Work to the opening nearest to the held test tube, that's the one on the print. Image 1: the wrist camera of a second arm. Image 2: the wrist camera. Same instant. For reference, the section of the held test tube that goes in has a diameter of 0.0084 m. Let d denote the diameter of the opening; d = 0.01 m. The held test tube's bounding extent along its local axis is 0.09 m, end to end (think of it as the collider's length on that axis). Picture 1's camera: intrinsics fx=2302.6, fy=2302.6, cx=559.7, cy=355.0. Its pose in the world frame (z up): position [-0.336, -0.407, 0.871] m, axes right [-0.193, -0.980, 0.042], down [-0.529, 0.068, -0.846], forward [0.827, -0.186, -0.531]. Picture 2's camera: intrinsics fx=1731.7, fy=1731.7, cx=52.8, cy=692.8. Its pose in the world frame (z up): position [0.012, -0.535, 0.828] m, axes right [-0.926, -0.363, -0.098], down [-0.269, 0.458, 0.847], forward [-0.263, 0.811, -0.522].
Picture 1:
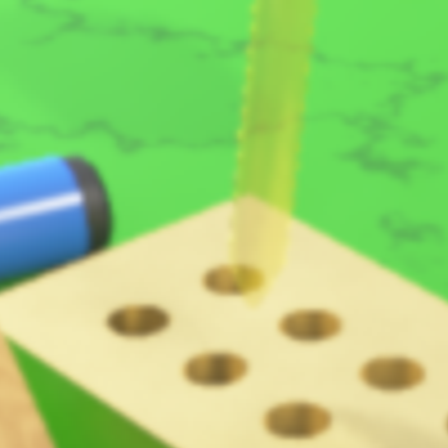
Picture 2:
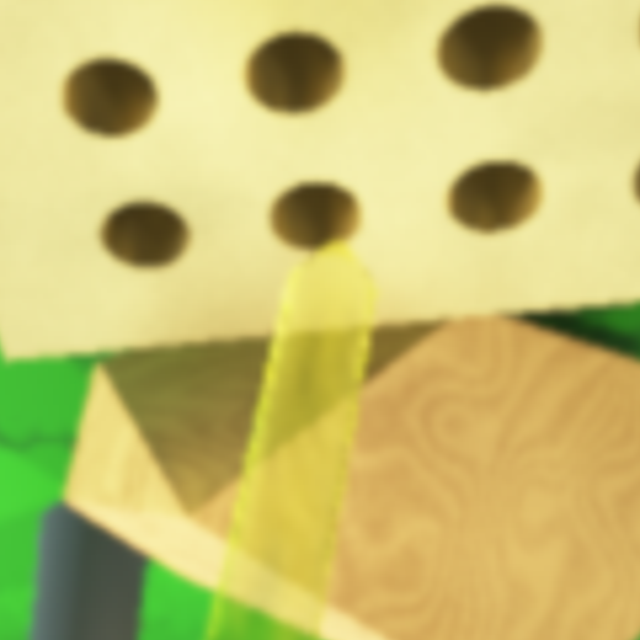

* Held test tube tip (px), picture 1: [251, 305]
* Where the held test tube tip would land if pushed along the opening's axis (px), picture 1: [253, 365]
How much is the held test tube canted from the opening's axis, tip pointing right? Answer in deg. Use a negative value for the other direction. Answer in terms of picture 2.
6
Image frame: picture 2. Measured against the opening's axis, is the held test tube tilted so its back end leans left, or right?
Left
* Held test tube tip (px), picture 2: [339, 250]
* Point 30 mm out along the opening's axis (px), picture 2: [309, 435]
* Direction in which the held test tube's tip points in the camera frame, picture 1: [-0.15, 0.93, 0.33]
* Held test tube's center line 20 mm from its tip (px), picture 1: [266, 173]
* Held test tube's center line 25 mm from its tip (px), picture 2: [310, 398]
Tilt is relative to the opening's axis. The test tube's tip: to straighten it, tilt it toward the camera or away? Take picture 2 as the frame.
Toward, by 13°.
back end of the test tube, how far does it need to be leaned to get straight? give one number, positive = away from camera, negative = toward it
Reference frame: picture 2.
+13°
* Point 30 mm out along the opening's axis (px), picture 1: [207, 187]
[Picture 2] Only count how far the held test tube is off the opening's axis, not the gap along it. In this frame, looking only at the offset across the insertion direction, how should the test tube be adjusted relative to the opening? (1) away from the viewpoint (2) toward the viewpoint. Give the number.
1
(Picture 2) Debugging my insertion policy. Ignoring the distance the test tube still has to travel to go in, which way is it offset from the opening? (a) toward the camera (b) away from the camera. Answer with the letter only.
a
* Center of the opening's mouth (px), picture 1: [215, 369]
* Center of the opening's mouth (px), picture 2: [315, 216]
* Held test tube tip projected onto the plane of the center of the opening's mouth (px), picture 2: [340, 179]
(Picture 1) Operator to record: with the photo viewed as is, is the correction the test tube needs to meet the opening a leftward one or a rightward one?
Leftward
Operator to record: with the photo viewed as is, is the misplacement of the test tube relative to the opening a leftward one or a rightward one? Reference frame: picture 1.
Rightward
